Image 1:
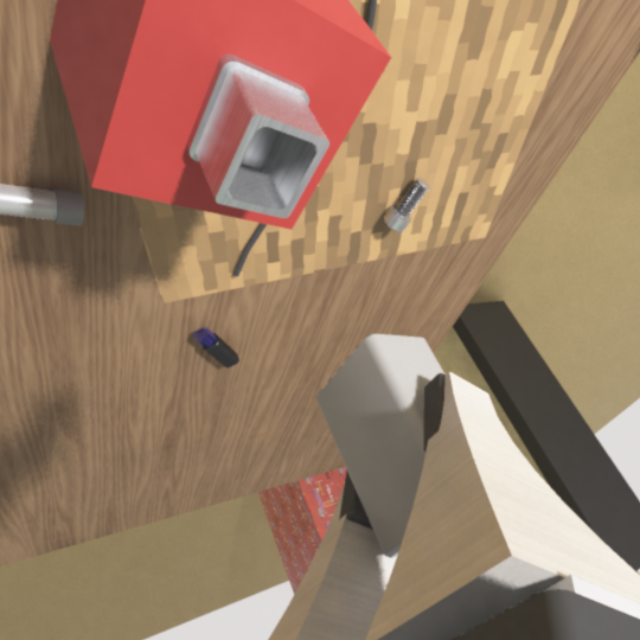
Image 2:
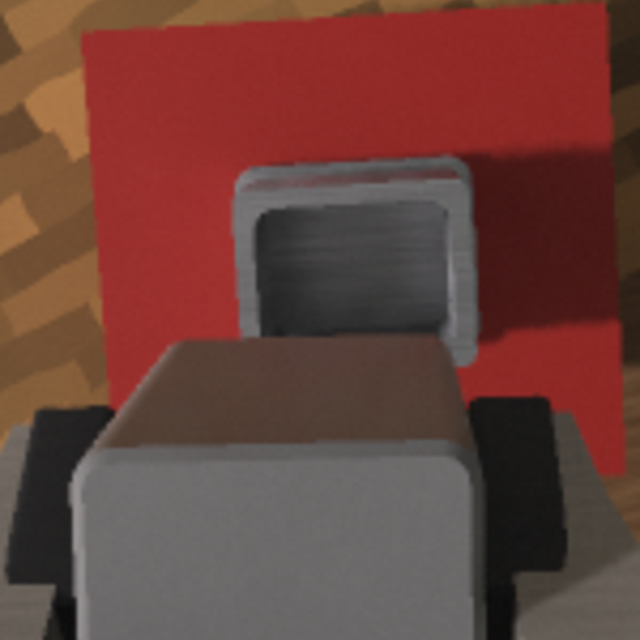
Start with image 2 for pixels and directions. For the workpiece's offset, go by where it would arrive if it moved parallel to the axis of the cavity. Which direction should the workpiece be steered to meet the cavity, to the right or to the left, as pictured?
It should be steered to the right.
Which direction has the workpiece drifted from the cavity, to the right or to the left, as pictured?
It has drifted to the left.
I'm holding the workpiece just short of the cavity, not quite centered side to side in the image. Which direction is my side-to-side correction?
Rightward.
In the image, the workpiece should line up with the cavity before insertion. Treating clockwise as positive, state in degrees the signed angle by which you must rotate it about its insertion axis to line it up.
-2°
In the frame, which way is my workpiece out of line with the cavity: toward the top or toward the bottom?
bottom
